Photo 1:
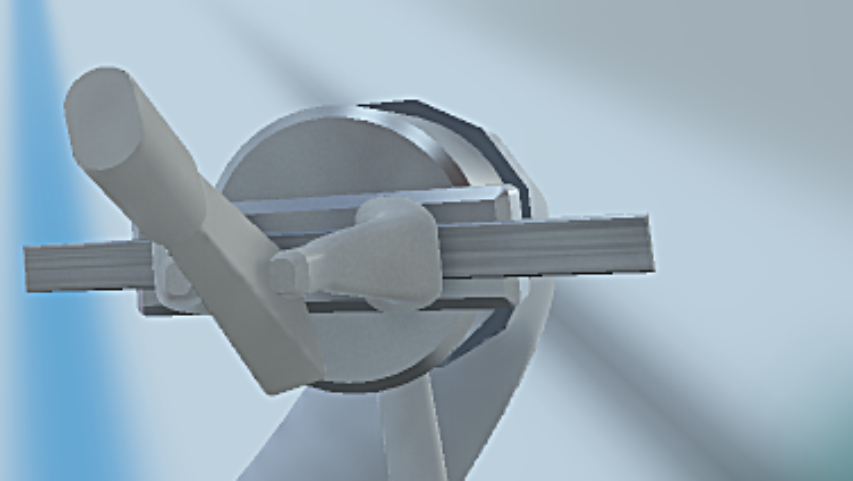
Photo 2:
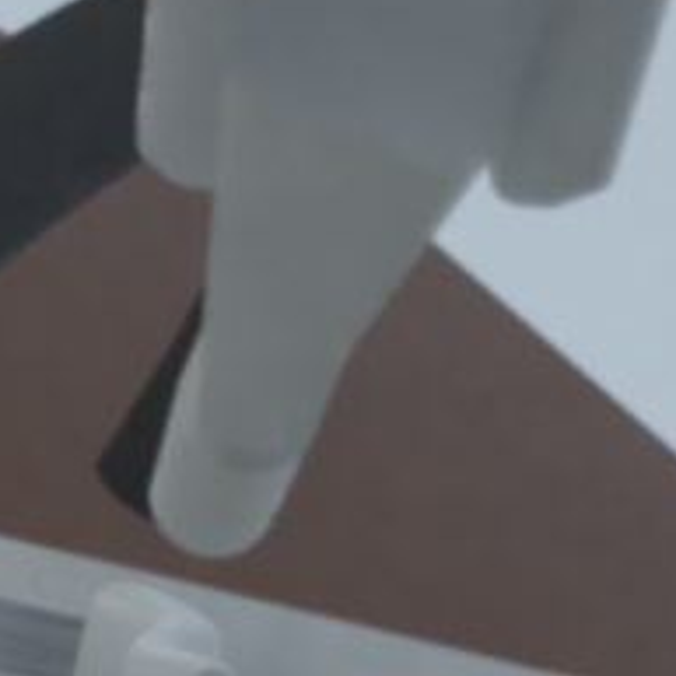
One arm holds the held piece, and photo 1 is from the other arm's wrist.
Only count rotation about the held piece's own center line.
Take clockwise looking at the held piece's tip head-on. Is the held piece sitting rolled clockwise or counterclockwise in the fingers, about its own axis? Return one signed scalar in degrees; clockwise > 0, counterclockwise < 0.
-19
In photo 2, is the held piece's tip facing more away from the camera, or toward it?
away
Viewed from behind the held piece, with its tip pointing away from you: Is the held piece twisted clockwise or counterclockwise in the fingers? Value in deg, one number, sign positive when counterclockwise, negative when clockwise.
-19
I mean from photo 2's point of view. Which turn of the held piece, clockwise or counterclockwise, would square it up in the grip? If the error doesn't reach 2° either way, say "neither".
counterclockwise
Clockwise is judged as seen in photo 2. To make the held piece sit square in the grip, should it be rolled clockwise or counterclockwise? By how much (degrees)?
counterclockwise, 19°
